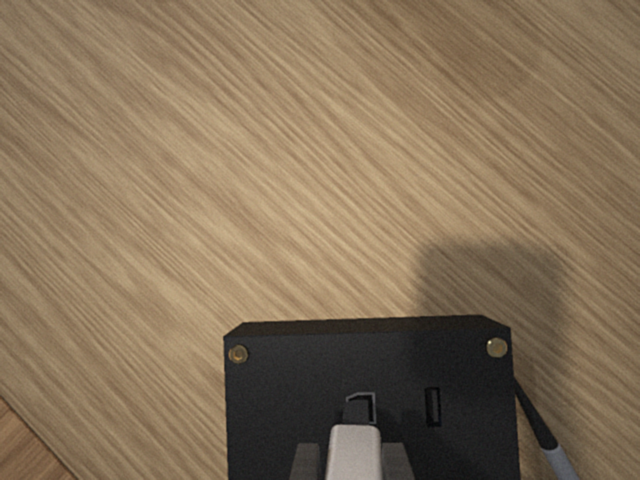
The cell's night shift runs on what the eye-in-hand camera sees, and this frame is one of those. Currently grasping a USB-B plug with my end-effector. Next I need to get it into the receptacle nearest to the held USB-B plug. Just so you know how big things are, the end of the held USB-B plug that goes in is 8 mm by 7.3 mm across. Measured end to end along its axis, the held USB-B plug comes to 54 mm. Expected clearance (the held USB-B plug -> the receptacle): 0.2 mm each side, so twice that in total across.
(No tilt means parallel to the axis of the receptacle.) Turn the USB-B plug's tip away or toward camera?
away

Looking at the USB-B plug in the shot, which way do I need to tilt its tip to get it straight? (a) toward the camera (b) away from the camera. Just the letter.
b

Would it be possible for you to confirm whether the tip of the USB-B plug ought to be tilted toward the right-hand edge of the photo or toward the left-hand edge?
It ought to be tilted toward the left-hand edge.

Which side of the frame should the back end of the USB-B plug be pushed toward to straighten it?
Right

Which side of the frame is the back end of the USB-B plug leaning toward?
Left

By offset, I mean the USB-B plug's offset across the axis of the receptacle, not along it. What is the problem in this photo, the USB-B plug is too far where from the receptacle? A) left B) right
A

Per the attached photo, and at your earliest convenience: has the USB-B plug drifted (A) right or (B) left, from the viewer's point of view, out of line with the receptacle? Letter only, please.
B
